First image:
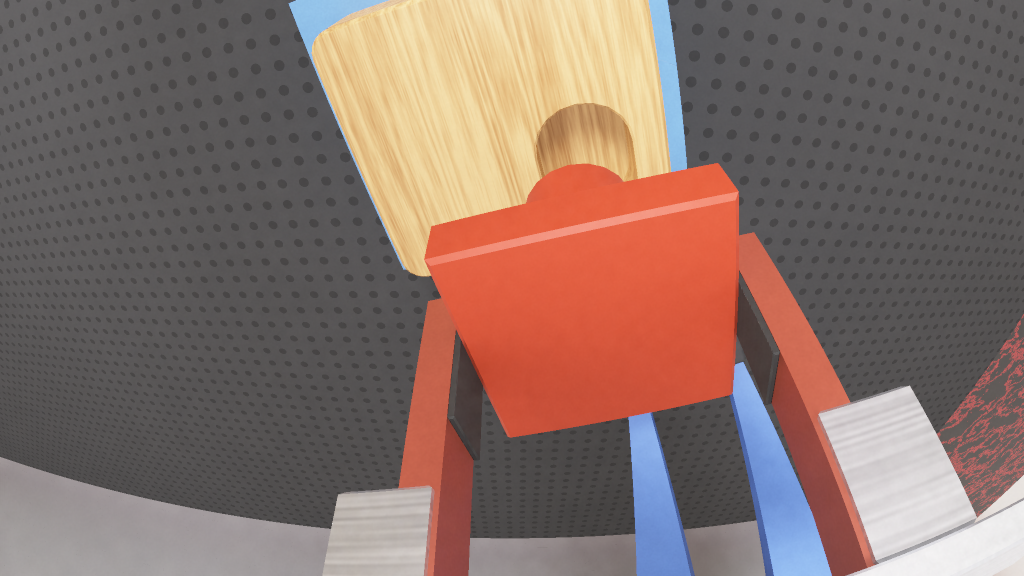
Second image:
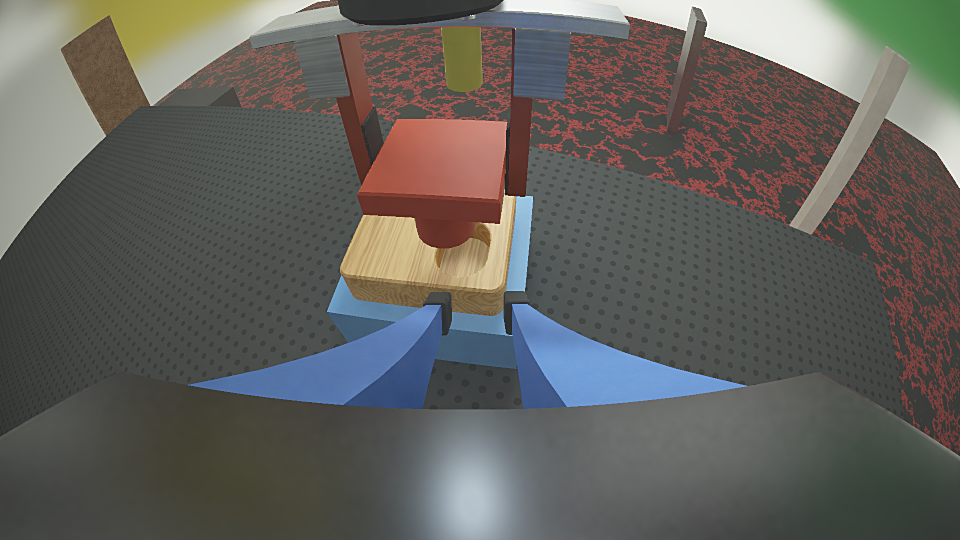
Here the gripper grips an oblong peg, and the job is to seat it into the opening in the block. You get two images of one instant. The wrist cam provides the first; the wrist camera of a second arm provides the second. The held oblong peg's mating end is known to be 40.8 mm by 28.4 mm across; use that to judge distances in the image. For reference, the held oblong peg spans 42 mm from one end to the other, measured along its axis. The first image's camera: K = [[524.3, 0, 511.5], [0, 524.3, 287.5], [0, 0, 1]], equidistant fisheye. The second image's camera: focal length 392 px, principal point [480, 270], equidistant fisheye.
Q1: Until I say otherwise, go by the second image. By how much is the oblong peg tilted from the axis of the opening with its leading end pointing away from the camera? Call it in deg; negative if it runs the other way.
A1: 0

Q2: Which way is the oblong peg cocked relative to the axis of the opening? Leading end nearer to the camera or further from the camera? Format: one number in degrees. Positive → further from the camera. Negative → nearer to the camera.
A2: 0

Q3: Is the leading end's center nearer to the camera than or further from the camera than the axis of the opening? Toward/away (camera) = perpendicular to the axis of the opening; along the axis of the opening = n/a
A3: nearer

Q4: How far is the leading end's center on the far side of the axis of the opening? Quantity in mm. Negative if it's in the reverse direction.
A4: -2.7

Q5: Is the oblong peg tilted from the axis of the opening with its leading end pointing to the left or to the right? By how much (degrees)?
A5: 1° left

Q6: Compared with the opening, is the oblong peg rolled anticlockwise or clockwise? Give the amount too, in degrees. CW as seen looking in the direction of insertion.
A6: 1° anticlockwise

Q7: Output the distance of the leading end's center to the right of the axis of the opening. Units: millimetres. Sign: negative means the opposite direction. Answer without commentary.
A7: -6.3

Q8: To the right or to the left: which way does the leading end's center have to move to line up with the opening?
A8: right

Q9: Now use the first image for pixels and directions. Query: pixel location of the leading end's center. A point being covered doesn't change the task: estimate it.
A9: [583, 230]

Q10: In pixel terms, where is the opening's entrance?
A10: [588, 168]

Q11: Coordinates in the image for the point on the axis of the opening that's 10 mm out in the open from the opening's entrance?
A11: [593, 184]

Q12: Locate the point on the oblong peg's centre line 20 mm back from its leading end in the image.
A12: [593, 276]

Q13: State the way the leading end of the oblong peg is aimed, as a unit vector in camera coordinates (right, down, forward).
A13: [0.00, -0.63, 0.77]

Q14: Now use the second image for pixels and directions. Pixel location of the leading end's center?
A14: [448, 219]

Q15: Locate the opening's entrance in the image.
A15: [463, 246]

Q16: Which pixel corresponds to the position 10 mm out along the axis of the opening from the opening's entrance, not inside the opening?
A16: [462, 234]

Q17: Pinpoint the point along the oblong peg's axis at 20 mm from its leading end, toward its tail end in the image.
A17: [444, 189]

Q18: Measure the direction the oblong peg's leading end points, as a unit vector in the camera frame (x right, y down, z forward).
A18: [0.03, 0.60, 0.80]

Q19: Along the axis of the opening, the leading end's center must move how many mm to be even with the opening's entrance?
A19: 25.3 mm

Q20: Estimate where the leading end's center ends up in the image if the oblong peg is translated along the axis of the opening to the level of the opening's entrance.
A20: [452, 251]

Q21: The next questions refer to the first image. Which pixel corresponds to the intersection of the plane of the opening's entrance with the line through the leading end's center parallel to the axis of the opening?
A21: [574, 184]

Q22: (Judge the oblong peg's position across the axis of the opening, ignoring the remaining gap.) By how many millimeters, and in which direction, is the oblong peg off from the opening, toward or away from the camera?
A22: 4.1 mm away from the camera

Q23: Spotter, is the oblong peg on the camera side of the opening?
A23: No
